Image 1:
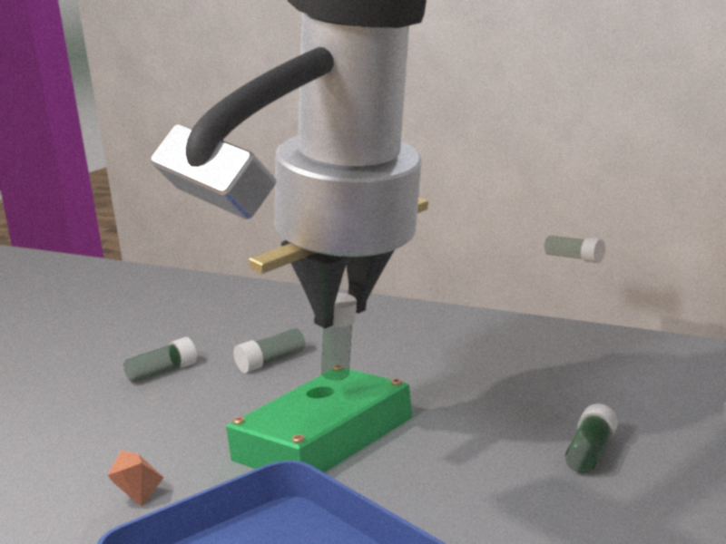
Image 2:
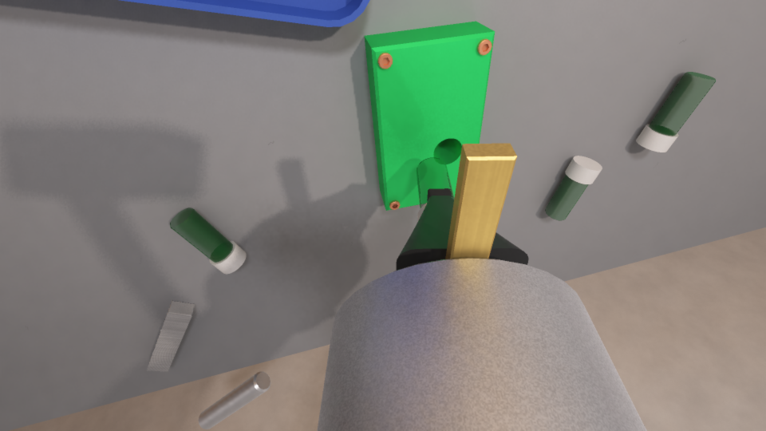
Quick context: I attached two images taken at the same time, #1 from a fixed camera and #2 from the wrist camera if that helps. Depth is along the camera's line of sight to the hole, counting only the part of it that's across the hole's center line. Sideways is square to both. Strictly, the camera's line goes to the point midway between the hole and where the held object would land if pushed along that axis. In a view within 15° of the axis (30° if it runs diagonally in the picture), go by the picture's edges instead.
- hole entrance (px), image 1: (320,392)
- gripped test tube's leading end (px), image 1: (335,374)
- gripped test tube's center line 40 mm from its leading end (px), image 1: (338,314)
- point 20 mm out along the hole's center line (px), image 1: (316,361)
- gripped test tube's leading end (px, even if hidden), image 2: (431,169)
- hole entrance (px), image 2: (447,151)
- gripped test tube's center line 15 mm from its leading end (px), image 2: (434,186)
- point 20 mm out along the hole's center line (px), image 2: (460,170)
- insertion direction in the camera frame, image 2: [-0.19, -0.65, 0.73]
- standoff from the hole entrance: 15 mm
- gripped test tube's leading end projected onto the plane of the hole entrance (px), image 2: (423,155)
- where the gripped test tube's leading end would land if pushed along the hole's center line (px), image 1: (337,397)
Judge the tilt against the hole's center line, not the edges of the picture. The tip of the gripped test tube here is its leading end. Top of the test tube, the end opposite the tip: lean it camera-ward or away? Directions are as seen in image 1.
Away
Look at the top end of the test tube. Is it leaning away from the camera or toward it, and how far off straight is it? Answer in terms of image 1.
Toward the camera, 8 degrees
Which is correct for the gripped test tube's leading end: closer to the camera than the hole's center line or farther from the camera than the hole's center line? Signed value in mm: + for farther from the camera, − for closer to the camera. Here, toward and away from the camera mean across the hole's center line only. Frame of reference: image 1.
-10
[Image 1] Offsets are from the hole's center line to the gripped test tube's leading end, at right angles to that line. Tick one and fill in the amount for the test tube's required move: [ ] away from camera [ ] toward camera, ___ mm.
Away from camera, 10 mm
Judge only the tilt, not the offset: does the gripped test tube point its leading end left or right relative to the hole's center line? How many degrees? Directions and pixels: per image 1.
left, 8°
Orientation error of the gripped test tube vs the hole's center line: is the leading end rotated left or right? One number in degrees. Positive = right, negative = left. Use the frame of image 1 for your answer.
-8
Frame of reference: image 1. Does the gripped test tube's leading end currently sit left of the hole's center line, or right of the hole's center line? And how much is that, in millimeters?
right, 10 mm
